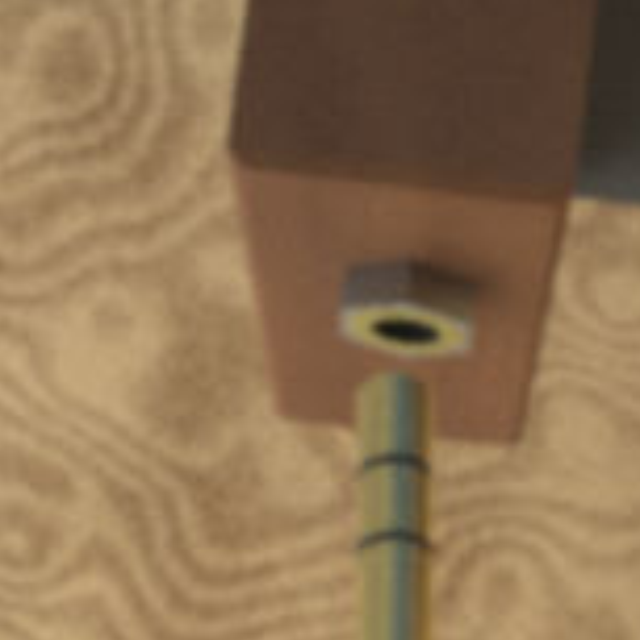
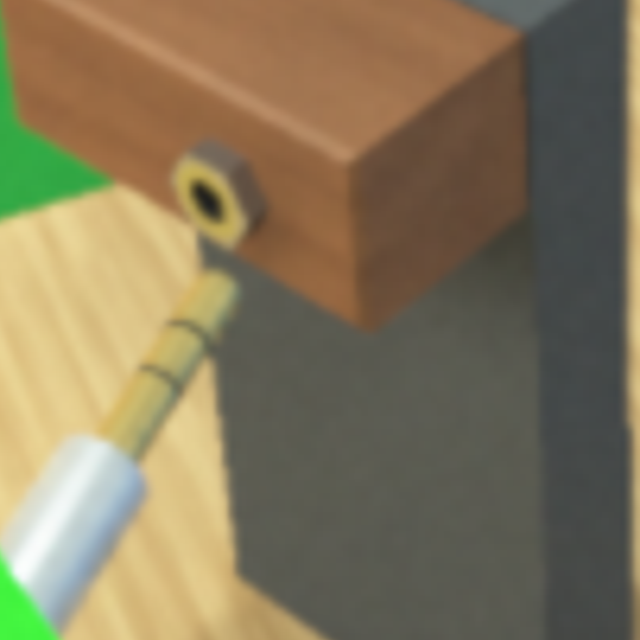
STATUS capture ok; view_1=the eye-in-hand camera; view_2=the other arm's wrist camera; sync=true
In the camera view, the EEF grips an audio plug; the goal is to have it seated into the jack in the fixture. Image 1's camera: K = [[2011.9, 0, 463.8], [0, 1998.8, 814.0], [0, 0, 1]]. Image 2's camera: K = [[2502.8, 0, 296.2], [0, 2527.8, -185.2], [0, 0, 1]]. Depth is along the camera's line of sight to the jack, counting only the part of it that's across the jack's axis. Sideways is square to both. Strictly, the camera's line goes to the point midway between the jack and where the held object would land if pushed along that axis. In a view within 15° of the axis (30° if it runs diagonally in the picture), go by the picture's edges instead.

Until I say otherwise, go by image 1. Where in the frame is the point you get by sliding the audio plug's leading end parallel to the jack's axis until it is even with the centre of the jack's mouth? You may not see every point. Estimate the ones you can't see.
(408, 280)
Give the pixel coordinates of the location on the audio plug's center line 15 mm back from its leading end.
(395, 535)
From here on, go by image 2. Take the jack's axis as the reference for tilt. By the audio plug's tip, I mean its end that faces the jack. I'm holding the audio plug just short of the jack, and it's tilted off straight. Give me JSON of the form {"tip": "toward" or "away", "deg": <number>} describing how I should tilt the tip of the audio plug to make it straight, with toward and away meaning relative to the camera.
{"tip": "toward", "deg": 6.8}
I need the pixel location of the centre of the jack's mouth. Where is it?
(208, 201)
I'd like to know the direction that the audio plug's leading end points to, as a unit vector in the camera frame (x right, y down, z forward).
[0.43, -0.58, 0.69]
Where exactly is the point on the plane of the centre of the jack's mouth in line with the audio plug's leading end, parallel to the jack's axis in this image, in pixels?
(276, 243)
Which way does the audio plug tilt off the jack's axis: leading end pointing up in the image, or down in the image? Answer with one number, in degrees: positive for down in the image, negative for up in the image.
-17.1
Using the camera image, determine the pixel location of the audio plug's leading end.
(222, 284)
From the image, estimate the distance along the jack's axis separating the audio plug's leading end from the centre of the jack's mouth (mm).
10 mm
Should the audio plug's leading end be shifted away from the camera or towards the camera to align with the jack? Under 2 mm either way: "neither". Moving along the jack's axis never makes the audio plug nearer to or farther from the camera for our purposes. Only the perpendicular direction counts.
Away
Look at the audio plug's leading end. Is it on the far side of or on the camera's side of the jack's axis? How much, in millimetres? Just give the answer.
Camera's side, 8 mm
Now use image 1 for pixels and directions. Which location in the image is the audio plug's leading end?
(395, 387)
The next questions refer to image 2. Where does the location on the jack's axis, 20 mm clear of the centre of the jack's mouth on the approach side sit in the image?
(93, 284)
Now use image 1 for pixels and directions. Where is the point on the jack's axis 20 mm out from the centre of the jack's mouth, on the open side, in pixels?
(379, 538)
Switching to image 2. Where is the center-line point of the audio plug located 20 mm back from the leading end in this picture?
(145, 406)
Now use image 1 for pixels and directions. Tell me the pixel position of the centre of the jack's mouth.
(405, 331)
